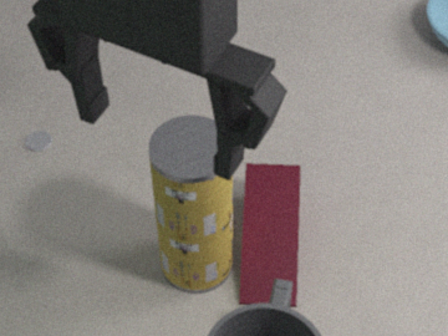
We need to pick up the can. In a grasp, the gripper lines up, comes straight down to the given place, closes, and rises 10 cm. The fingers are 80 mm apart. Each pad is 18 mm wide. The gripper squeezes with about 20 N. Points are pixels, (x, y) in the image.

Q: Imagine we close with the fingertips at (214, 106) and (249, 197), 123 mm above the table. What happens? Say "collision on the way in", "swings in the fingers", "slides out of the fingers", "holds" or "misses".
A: slides out of the fingers
